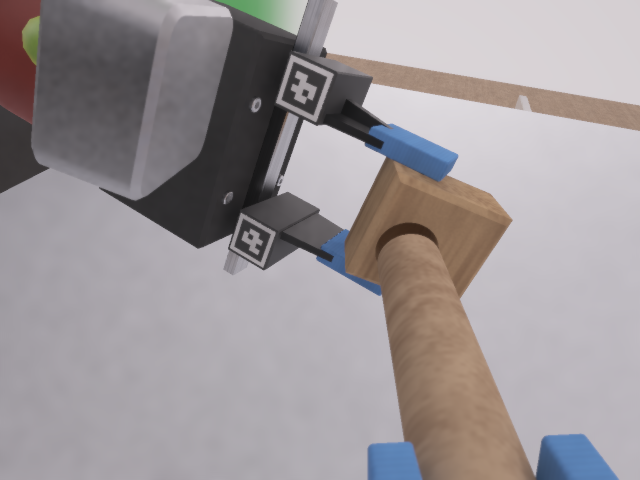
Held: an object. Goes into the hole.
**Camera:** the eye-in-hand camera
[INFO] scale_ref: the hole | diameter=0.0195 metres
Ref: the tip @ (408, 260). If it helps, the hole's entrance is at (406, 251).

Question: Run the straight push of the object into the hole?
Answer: Yes. It's lined up and straight, so slide it straight in.
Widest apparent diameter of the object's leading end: 57 px
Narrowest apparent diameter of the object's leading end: 48 px
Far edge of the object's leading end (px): (415, 283)
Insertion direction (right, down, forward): [0.03, -0.46, 0.89]
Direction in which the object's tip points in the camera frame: [0.03, -0.45, 0.89]
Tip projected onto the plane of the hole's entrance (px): (405, 251)
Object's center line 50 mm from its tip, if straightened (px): (444, 385)
